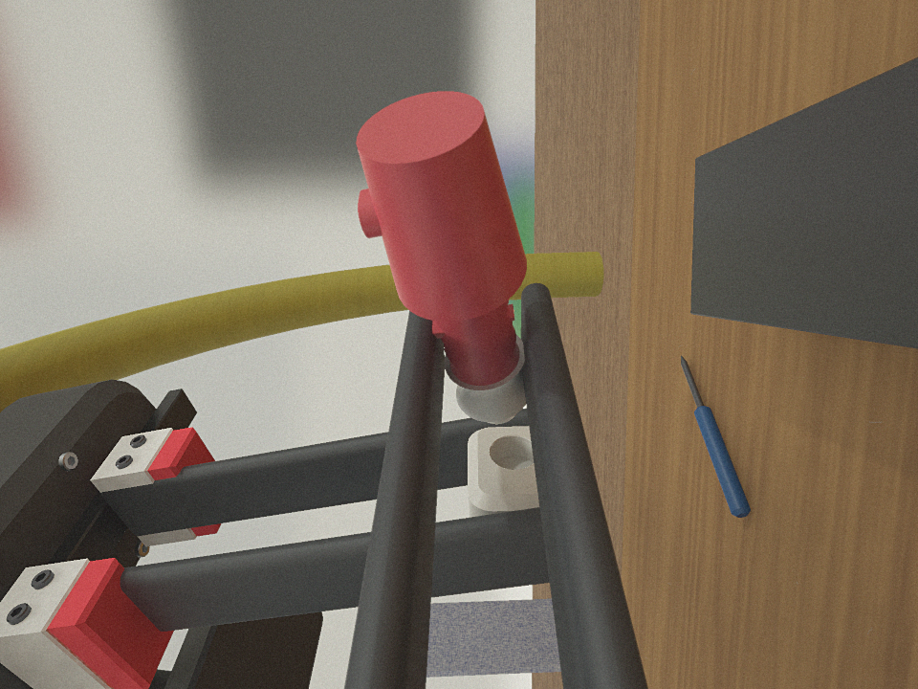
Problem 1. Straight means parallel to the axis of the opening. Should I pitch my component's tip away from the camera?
No.

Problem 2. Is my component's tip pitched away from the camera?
Yes.

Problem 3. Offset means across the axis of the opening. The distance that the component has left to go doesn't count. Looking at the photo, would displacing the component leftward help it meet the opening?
No

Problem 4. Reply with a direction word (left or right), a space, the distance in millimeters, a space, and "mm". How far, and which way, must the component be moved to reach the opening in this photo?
right 3.3 mm

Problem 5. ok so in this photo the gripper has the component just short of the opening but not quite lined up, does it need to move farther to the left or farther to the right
farther to the right

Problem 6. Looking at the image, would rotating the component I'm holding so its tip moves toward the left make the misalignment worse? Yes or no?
No

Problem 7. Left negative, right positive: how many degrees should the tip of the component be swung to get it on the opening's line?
-8°

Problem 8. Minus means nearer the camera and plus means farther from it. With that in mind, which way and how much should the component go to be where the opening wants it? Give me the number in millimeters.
-1.1 mm
